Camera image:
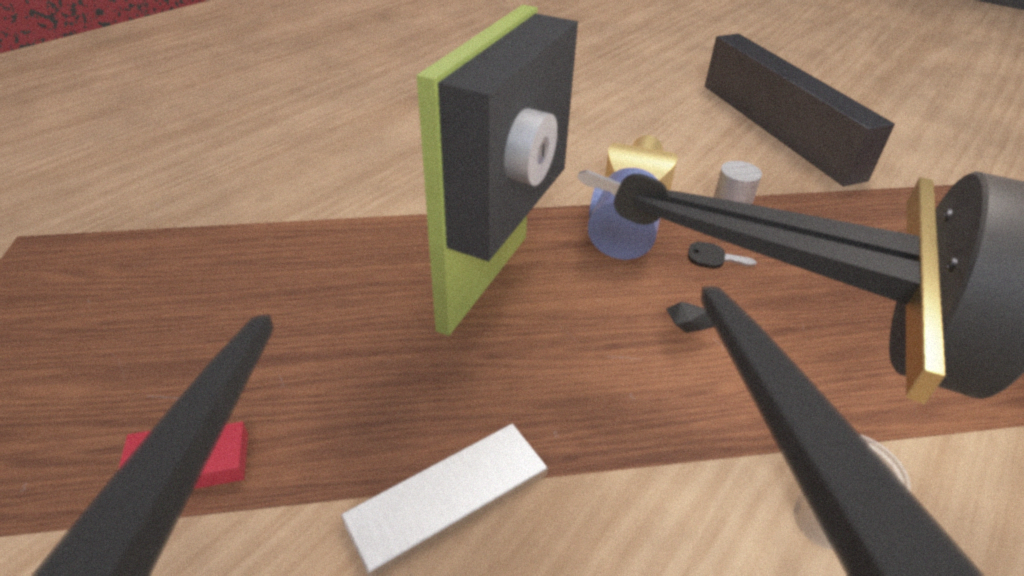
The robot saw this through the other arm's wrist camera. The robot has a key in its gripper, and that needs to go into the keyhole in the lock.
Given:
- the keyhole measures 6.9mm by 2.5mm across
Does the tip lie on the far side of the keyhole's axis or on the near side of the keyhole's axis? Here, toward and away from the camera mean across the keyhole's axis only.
Far side

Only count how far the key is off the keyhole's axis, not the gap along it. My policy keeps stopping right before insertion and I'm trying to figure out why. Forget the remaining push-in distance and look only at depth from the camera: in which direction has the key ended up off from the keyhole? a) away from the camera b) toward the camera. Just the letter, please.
a

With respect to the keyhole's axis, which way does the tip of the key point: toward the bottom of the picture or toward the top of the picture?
Up

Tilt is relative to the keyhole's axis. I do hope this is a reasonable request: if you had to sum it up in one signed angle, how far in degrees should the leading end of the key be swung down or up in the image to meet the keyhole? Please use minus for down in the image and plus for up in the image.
-7°

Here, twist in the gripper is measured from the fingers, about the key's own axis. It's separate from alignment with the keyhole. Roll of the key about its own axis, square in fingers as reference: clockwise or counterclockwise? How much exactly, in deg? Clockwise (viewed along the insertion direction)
Can't tell exactly from this view: probably between 32° clockwise and 0°. A closer look or another angle would help.

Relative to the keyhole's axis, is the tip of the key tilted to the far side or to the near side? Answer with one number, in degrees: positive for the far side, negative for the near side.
-13

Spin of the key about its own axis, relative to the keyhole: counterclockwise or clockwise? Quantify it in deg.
Can't tell exactly from this view: somewhere between 16° clockwise and 15° counterclockwise. A closer look or another angle would help.
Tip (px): (578, 174)
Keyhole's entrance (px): (543, 150)
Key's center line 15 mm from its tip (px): (609, 187)
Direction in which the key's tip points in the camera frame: [-0.92, -0.38, 0.08]
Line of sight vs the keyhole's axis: 71°
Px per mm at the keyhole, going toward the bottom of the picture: 2.3
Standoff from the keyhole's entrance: 17.2 mm
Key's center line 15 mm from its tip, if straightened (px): (610, 183)
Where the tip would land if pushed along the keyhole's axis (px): (542, 164)
